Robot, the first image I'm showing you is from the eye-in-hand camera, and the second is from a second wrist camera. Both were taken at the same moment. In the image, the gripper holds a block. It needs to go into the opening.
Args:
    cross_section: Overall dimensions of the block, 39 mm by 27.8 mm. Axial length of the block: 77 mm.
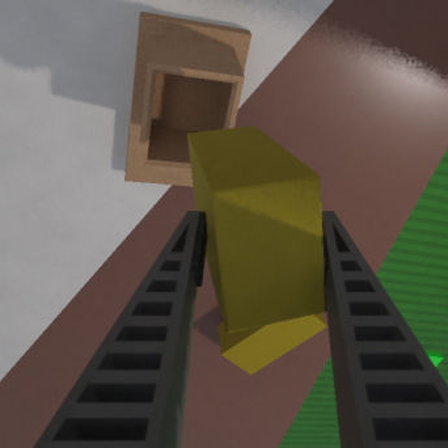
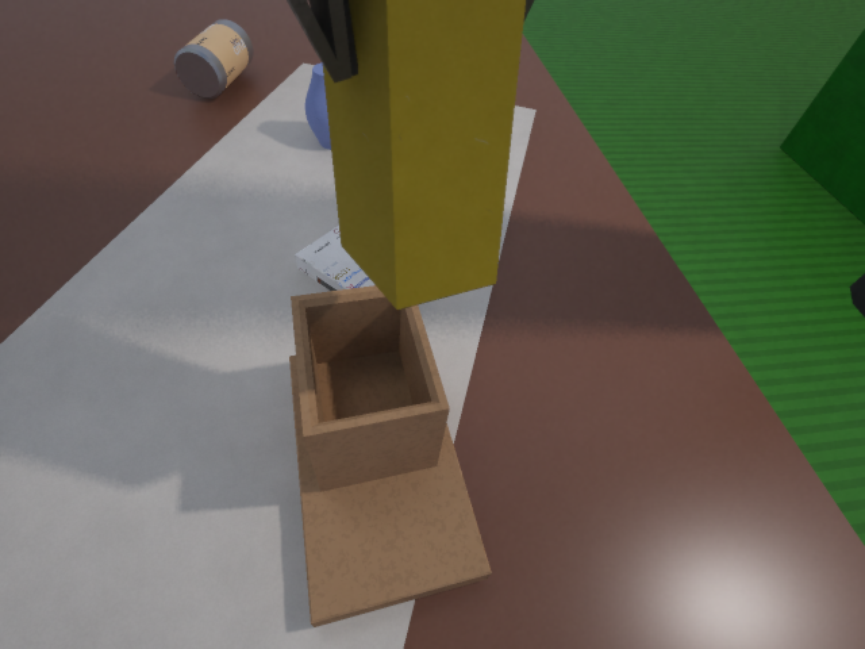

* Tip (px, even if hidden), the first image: (225, 174)
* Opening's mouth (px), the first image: (188, 124)
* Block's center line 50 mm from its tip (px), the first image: (250, 218)
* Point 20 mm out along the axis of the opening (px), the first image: (190, 144)
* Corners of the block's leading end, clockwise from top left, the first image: (188, 134), (252, 126), (259, 211), (198, 221)
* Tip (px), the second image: (413, 265)
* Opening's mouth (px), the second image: (364, 348)
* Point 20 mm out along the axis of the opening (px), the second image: (361, 309)
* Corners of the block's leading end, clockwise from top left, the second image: (343, 248), (424, 232), (492, 285), (398, 310)
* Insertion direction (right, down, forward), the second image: [-0.08, 0.62, 0.78]
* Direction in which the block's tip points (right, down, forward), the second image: [-0.02, 0.83, 0.56]
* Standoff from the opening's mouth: 38 mm
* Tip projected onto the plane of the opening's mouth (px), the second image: (408, 347)
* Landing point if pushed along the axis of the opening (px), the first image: (217, 131)
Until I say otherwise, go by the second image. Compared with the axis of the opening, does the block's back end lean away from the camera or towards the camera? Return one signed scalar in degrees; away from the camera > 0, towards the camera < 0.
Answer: 17
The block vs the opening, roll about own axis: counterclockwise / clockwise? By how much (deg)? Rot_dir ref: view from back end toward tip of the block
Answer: Counterclockwise, 13°
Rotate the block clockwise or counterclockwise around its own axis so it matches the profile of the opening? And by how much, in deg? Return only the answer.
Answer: Clockwise, 13°
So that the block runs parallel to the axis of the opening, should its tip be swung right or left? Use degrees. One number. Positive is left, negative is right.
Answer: 2
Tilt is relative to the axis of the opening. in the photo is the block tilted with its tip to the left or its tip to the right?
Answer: right
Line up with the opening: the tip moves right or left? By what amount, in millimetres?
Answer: Left, 15 mm
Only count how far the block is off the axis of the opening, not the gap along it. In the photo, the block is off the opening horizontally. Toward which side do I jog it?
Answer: The left side
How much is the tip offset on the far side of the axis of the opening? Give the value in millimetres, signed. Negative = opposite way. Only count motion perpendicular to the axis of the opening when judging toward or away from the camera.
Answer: 0
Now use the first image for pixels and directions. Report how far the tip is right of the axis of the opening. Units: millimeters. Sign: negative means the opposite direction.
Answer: 13
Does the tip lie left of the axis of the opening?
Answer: No
